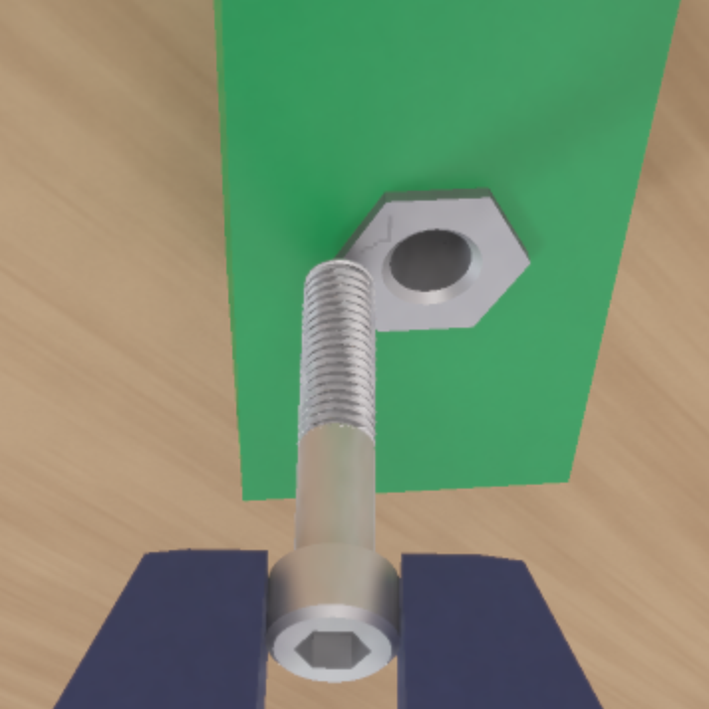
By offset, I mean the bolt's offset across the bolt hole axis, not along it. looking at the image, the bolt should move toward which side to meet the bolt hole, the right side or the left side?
the right side
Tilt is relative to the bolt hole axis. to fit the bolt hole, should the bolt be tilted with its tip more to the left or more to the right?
left
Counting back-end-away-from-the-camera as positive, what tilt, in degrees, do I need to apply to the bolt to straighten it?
2 degrees
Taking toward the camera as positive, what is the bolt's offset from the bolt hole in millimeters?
1.3 mm
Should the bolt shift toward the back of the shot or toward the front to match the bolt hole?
Toward the back
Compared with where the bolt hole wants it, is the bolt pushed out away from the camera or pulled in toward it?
Pulled in
